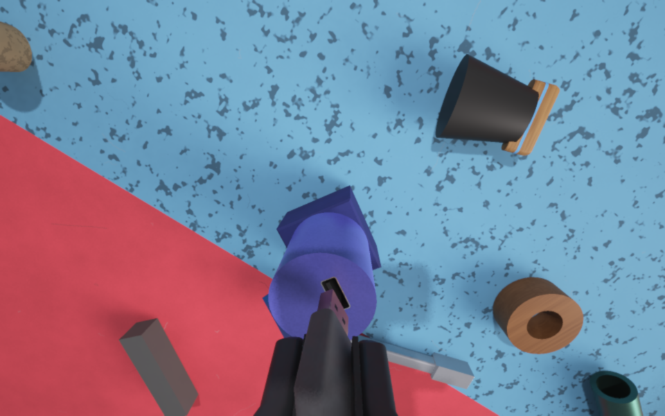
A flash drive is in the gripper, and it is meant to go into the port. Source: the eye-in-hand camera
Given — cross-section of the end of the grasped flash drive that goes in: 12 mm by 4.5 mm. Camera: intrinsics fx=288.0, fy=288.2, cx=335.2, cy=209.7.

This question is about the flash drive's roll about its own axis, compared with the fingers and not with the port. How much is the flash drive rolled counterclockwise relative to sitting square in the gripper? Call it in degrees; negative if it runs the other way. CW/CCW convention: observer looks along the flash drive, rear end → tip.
28

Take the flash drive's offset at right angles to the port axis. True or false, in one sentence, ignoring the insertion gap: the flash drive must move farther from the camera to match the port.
False, it must not move farther from the camera.

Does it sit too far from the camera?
Yes.

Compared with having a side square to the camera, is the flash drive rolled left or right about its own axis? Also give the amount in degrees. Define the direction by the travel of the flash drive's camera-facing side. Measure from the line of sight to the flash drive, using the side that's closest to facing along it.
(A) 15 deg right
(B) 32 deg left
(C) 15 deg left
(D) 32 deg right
B

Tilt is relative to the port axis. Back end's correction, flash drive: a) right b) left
a

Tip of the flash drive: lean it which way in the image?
Left
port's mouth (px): (335, 294)
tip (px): (334, 305)
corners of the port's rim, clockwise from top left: (320, 282), (334, 276), (350, 306), (336, 311)
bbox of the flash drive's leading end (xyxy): [320, 288, 348, 322]
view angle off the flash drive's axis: 36 deg
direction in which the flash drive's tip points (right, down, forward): [0.07, -0.29, 0.95]
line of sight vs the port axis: 35 deg
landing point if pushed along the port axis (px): (335, 297)
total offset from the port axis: 1.1 mm
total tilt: 2 deg
